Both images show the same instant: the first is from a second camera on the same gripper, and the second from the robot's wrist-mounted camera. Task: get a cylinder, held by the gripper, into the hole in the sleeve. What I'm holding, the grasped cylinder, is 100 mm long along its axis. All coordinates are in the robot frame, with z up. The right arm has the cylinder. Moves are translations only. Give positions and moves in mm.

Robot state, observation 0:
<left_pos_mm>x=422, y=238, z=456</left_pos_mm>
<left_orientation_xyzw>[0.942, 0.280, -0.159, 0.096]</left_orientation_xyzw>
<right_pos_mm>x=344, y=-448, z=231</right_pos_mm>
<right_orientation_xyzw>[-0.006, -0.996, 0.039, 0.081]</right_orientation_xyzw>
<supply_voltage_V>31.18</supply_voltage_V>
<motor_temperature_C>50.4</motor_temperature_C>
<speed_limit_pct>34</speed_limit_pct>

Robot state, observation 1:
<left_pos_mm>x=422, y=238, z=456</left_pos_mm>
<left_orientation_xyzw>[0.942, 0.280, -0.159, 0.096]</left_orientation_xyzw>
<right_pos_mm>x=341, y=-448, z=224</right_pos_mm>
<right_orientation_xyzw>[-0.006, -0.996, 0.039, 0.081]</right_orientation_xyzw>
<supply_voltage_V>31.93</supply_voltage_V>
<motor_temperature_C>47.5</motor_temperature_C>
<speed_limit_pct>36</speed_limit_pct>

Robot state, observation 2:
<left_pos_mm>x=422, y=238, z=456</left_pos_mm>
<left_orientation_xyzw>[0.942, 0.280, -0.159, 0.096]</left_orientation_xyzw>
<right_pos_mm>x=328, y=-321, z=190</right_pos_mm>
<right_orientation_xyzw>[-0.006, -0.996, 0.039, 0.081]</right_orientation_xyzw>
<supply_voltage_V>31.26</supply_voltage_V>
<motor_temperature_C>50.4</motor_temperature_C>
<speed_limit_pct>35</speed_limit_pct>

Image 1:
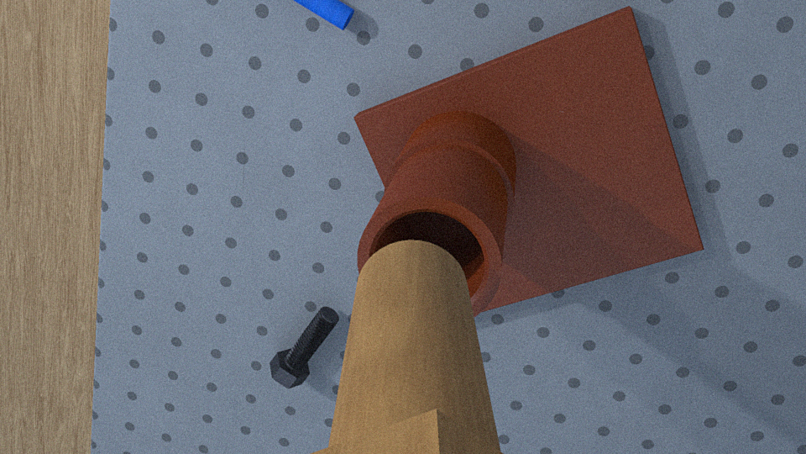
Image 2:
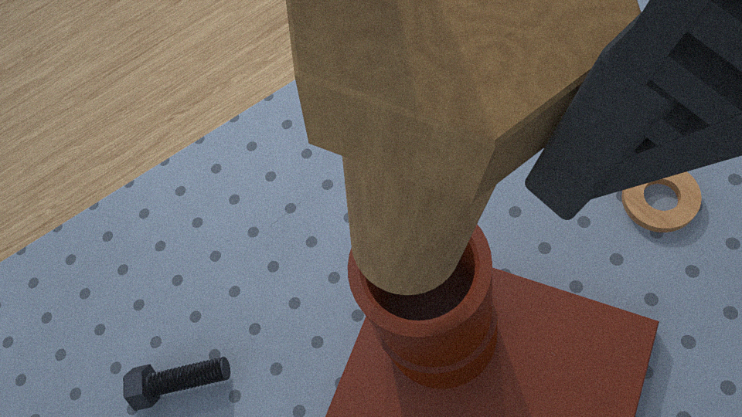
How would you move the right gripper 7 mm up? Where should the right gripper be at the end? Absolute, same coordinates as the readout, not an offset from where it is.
x=328, y=-321, z=197
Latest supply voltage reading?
31.26 V
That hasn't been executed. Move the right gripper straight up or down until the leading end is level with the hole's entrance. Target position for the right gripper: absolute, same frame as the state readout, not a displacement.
x=328, y=-321, z=174
